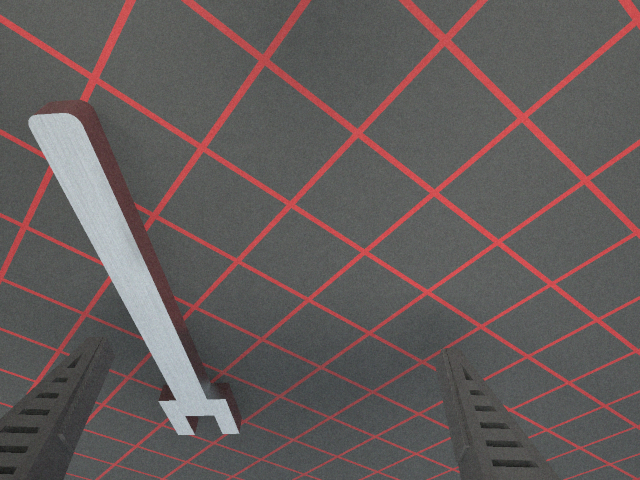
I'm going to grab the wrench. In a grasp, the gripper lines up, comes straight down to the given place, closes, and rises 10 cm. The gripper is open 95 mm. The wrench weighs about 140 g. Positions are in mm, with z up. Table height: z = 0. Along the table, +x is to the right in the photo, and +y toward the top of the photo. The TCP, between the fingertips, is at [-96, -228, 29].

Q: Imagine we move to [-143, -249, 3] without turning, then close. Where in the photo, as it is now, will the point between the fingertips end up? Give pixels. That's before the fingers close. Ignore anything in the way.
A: [157, 325]

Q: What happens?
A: It's held firmly, and lifts cleanly.
